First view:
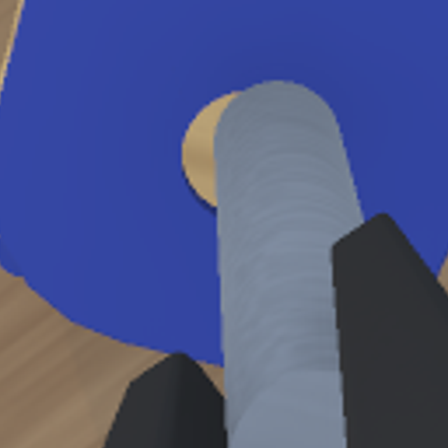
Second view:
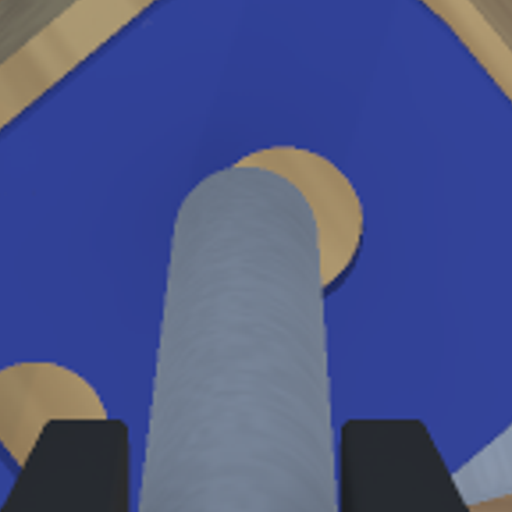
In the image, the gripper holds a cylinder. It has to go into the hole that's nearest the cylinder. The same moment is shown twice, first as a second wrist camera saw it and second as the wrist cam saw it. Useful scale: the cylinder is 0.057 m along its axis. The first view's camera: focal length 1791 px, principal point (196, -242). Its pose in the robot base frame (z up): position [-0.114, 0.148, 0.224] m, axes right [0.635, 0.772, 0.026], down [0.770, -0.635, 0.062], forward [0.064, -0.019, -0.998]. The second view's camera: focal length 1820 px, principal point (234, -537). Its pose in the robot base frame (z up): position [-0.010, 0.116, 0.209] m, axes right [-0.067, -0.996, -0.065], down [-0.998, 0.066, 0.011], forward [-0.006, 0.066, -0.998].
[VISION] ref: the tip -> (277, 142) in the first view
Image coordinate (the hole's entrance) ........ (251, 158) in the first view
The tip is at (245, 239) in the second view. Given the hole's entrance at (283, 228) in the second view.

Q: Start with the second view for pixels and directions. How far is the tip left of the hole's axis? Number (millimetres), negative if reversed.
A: +3.0
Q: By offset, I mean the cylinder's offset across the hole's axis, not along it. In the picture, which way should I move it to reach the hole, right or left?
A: right
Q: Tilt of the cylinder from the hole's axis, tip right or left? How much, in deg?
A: 0 degrees
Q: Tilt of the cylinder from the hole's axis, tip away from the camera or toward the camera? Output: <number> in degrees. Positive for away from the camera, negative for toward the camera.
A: -1
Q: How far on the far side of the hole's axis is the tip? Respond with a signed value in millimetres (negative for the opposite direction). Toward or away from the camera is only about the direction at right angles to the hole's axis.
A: +0.2
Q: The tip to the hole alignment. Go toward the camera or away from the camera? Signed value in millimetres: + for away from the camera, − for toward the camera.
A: -0.2
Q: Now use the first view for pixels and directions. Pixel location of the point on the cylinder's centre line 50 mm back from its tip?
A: (317, 406)
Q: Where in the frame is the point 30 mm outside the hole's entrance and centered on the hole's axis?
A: (266, 301)
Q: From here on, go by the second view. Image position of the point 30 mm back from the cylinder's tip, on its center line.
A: (240, 435)
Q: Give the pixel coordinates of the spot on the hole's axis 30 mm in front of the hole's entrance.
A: (292, 410)
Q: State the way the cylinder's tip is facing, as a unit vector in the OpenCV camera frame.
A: [0.02, 0.02, 1.00]
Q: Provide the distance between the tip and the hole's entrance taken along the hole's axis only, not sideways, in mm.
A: 1.5 mm
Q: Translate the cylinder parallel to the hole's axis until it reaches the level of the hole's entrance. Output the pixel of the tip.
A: (246, 231)
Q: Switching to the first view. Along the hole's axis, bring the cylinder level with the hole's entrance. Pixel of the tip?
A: (276, 137)
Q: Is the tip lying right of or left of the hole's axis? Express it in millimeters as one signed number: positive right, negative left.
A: +2.5
